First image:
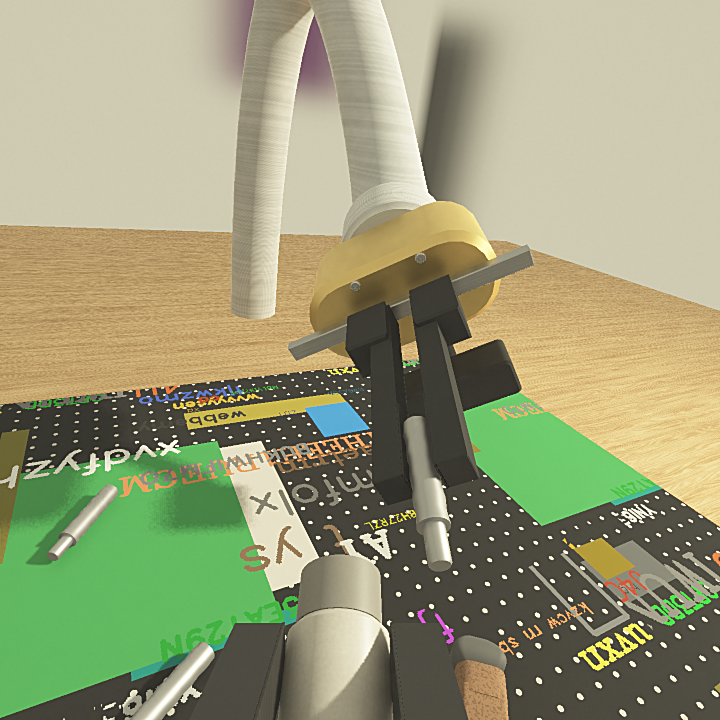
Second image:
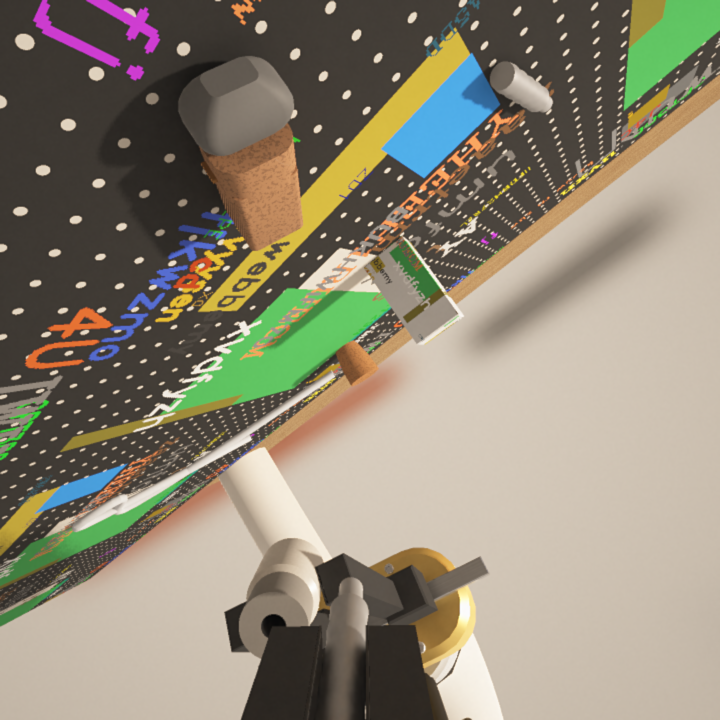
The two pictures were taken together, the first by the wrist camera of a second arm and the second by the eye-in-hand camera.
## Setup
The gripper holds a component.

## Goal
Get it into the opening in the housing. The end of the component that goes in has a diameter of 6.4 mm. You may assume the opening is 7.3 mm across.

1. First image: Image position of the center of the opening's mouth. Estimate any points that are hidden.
(340, 576)

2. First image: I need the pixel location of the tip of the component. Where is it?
(440, 566)

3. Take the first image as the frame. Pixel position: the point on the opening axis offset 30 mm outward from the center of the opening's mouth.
(344, 480)

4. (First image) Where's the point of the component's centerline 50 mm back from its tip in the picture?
(416, 425)

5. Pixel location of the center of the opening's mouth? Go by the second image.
(273, 626)

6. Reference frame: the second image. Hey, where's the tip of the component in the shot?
(351, 587)

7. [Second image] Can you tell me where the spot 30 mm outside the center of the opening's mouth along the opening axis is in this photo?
(246, 707)

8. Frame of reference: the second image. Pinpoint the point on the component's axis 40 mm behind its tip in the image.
(341, 703)

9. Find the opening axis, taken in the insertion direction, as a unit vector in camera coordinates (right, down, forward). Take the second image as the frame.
[0.01, -0.01, 1.00]

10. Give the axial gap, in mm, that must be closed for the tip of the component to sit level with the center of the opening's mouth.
4.1 mm

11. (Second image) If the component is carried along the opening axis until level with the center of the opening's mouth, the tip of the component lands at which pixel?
(351, 580)

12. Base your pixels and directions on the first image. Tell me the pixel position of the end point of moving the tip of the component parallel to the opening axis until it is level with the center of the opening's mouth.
(442, 581)

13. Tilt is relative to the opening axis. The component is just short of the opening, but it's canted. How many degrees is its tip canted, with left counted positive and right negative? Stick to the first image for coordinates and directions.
-2°

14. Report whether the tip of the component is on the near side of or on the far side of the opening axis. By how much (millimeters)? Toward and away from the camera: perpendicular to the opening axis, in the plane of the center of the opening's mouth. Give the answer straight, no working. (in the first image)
Far side, 3.8 mm

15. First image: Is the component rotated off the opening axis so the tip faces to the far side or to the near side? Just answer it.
Far side

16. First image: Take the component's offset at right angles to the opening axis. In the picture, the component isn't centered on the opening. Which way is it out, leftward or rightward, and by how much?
Rightward, 25.4 mm

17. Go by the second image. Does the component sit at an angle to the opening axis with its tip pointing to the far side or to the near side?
Near side

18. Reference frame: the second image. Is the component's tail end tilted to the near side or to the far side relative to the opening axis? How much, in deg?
Far side, 3°

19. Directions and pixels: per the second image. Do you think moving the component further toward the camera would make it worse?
Yes

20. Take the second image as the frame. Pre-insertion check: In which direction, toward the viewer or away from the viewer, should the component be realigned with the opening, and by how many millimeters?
Away from the viewer, 17.6 mm
